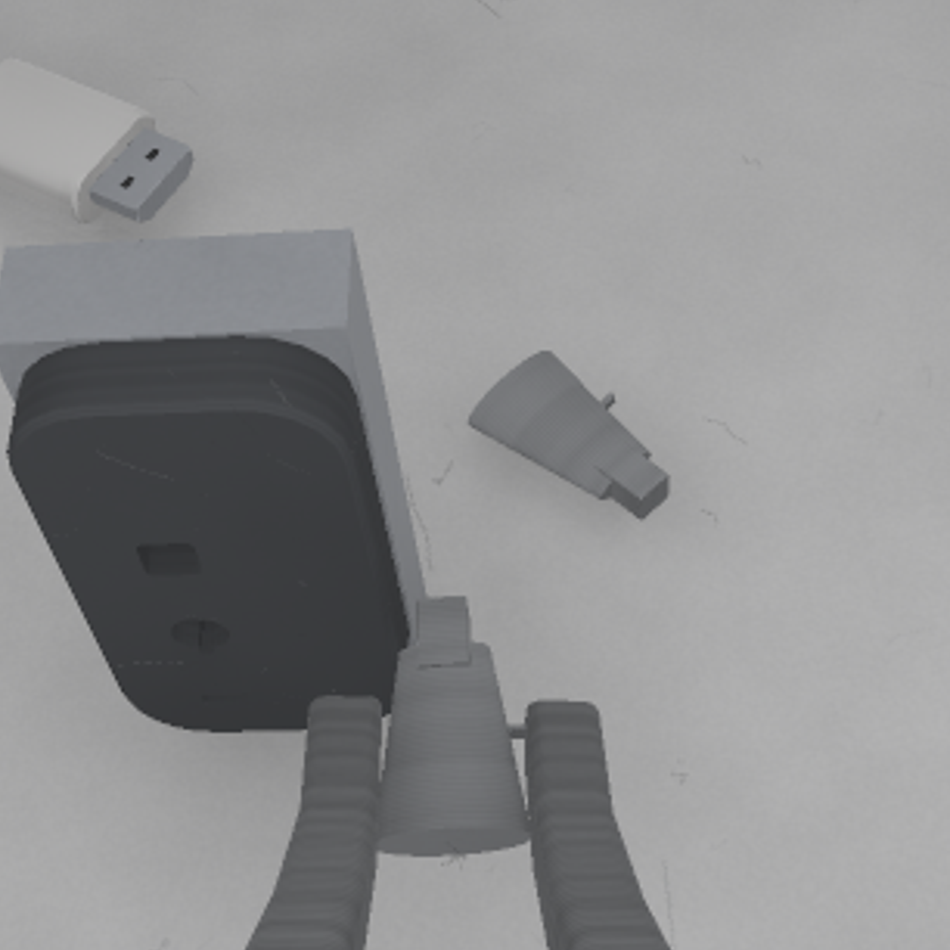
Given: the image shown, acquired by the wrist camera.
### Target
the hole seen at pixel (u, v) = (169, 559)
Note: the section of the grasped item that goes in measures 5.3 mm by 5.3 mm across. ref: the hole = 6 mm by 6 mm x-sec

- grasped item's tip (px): (443, 609)
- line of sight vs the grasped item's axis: 60 deg
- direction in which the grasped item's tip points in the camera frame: [-0.02, -0.83, 0.56]
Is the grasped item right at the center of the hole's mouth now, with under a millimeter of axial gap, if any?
yes
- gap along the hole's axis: 0 mm
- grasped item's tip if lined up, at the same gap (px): (169, 562)
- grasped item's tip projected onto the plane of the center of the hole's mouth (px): (443, 606)
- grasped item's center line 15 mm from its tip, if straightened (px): (440, 738)
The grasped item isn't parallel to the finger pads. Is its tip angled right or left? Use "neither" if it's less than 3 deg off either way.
neither
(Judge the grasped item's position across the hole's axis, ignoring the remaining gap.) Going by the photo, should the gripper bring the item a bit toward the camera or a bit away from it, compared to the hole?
A bit toward the camera, 6 mm.
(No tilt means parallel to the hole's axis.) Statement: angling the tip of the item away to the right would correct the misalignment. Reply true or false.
true
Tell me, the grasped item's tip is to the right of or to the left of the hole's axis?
right
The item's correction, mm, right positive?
-28 mm
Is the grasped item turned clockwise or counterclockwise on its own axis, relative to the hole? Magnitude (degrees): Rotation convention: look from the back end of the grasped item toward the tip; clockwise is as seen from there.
0 deg
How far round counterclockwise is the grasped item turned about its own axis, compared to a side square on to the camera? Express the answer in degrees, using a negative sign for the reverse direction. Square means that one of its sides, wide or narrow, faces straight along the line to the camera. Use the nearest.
4
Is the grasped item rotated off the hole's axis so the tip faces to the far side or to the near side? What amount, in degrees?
0 deg
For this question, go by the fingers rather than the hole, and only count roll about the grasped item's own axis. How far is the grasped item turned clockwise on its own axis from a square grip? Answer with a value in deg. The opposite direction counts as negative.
-7
